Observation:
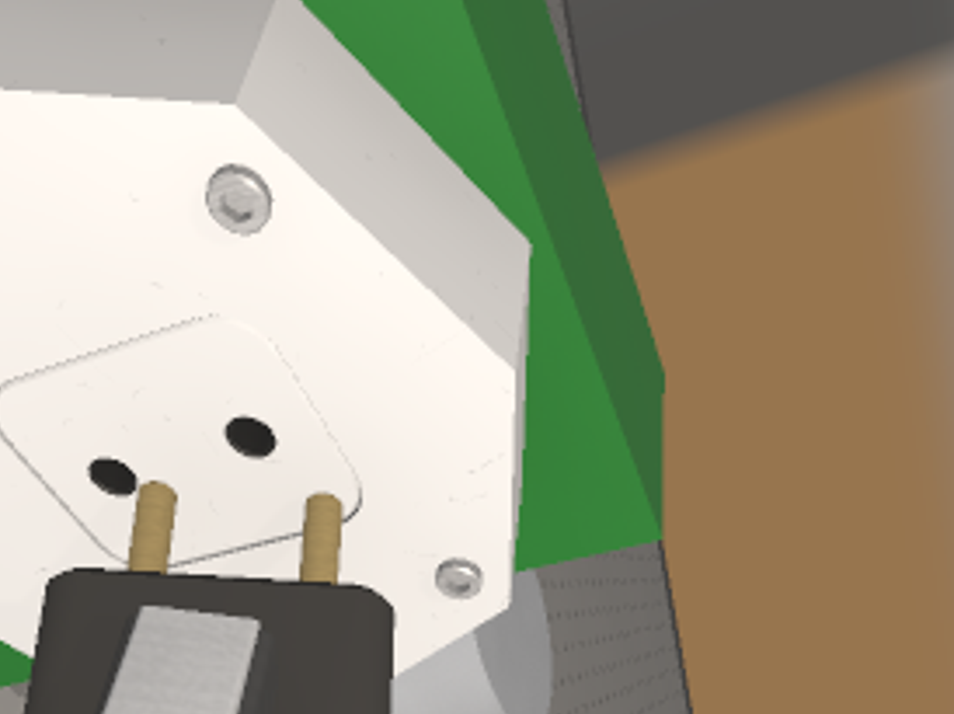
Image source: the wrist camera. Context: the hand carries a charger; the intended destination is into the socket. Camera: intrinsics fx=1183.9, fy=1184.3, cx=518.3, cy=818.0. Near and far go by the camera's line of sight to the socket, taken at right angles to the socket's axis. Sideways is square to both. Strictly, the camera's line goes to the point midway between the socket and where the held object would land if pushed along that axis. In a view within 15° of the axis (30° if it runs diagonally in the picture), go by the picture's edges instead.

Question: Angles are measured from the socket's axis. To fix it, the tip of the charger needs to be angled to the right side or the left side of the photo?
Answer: It needs to be angled to the right side.

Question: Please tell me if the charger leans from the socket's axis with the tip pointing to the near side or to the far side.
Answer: Near side

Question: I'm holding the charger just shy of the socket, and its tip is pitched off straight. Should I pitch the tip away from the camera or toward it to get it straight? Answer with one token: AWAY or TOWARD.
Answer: AWAY

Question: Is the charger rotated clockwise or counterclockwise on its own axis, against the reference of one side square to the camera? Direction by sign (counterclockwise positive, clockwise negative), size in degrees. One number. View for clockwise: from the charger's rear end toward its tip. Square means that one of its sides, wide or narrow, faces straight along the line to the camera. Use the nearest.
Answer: 10

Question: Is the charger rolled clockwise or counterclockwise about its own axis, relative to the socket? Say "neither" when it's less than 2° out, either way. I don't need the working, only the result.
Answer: Clockwise

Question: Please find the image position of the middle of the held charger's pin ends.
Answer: [242, 495]

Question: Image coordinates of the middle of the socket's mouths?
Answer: [180, 458]

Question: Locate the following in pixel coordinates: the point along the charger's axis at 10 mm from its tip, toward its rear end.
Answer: [234, 569]

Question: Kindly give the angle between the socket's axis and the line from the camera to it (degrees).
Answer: 44°

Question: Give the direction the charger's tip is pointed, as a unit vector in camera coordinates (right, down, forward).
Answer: [0.00, -0.93, 0.37]

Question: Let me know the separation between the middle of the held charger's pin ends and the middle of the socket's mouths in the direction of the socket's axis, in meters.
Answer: 0.0023 m

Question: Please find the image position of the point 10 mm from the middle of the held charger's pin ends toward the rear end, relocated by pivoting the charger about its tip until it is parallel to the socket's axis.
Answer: [224, 557]

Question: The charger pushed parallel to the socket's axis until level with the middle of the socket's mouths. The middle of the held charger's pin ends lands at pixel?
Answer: [245, 482]
